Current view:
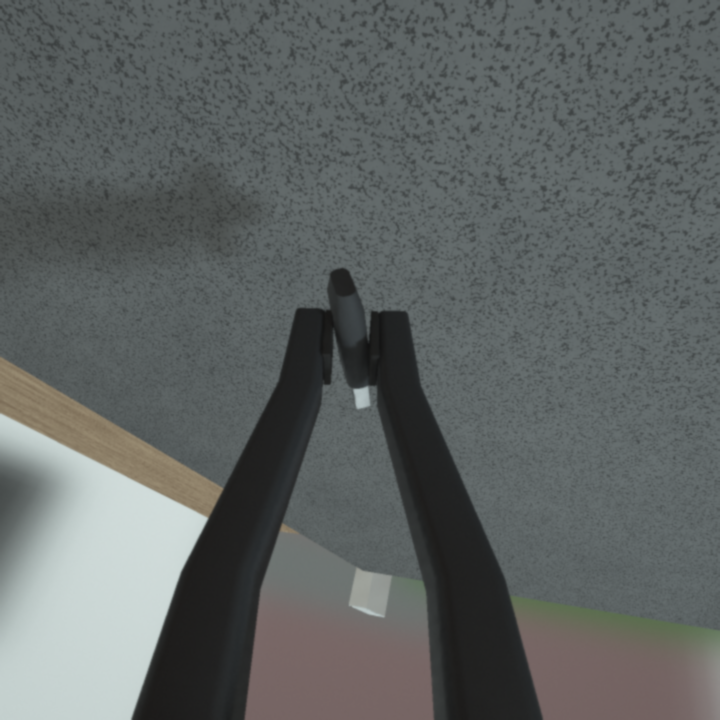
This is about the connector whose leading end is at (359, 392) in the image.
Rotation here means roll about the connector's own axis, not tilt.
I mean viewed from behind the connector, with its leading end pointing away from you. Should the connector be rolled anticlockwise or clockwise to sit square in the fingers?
clockwise

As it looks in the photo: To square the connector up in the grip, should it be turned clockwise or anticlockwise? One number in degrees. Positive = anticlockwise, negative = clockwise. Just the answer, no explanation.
-15
